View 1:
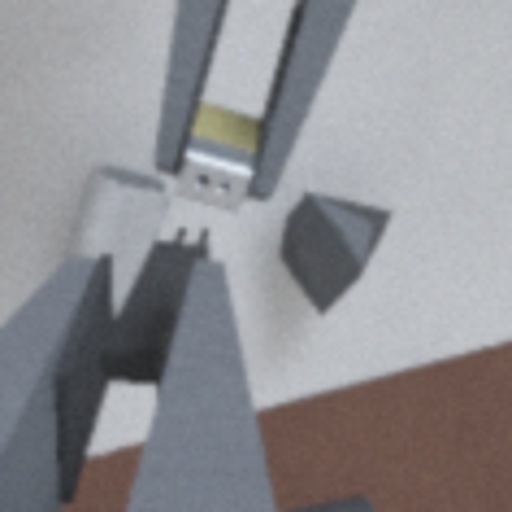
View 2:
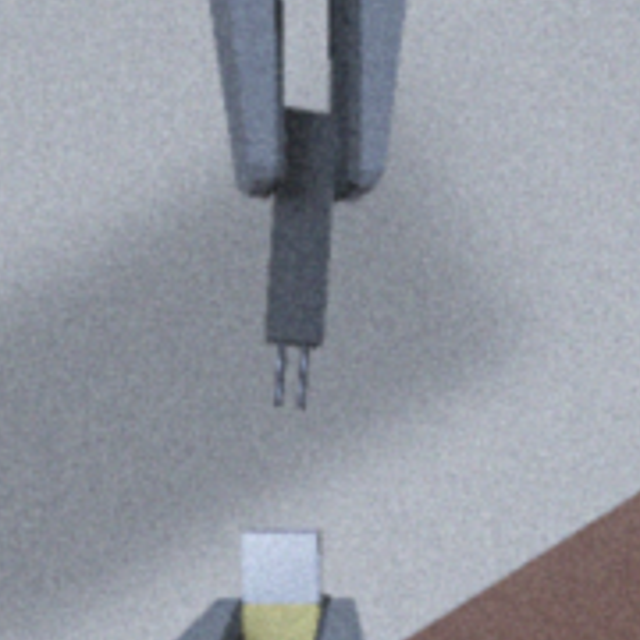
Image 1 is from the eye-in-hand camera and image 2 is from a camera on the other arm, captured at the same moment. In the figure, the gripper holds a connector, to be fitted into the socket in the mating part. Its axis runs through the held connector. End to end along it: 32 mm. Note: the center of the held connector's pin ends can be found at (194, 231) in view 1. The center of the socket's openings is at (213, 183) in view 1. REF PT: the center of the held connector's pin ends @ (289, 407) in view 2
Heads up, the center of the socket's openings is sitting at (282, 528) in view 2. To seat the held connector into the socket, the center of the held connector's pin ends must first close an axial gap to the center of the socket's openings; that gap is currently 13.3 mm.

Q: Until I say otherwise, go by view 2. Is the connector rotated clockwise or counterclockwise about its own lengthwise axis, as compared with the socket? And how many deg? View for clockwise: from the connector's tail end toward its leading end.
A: Unclear from this view: probably between 11.0° clockwise and 24.0° counterclockwise. A closer look or another angle would help.
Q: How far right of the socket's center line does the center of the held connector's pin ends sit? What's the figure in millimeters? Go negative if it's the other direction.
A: 1.0
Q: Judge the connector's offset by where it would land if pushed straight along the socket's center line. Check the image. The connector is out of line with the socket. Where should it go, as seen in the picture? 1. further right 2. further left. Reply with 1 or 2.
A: 2
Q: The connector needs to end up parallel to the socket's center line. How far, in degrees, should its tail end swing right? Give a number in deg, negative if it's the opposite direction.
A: -4.4
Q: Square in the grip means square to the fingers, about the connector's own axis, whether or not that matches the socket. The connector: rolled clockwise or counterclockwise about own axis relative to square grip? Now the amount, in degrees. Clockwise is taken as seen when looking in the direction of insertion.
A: Unclear from this view: somewhere between 4.0° clockwise and 31.0° counterclockwise. A closer look or another angle would help.
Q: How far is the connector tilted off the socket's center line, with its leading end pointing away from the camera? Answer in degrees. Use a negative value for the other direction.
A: -3.3
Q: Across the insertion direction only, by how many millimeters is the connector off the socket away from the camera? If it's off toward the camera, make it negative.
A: +1.3 mm
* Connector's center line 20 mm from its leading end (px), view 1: (159, 310)
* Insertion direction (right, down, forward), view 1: [0.00, -0.34, 0.94]
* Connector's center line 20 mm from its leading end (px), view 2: (301, 224)
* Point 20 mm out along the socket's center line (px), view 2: (280, 345)
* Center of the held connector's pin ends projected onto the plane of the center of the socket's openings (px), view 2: (291, 527)
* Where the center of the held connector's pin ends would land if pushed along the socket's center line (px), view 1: (203, 192)
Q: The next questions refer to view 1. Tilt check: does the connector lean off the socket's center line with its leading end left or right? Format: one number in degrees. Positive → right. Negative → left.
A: 4.2
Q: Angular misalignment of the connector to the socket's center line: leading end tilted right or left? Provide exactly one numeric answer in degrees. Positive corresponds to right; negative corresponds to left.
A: 4.2
